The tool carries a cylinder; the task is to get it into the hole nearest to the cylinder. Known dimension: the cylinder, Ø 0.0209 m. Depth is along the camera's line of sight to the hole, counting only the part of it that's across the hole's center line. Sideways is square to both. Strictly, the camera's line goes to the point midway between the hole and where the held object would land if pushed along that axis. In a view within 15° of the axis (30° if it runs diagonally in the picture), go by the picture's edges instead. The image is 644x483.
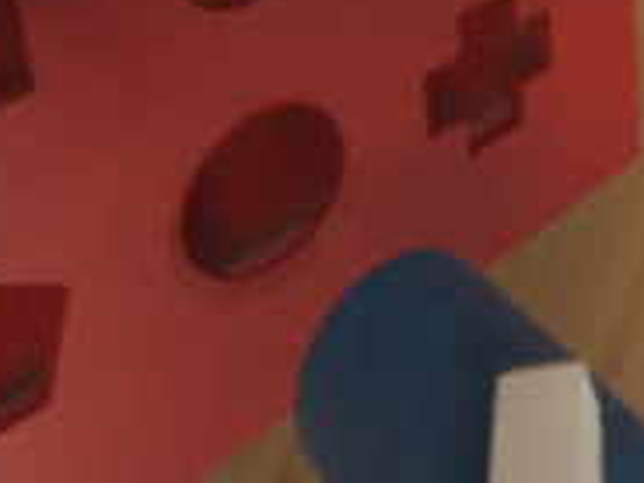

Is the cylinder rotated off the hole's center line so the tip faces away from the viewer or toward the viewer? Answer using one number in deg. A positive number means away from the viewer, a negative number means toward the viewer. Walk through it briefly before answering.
Tip at x=401, y=365
10 mm back along its center line: x=452, y=426
If it were straight, that would be at x=465, y=437
The difference has a component of 14.7 px toward the viewer
At about 6.92 px/mm, that's 14.7 / 6.92 = 2.1 mm
Its rear end leans asin(2.1 / 10) = 12° that way, so its tip points away from the viewer
Final answer: +12
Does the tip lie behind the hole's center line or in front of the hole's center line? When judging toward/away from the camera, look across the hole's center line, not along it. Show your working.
Tip at x=401, y=365, hole at x=273, y=197
Gap along the axis ≈ 34.9 mm
Pushed straight in, it lands at x=235, y=178
Its miss has a component of 41.0 px toward the viewer
Scale that way ≈ 6.22 px/mm
Offset = 41.0 / 6.22 = 6.6 mm
Final answer: In front
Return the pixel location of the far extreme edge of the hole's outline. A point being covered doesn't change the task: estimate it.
x=315, y=245
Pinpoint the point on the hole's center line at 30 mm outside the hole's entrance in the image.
x=413, y=350
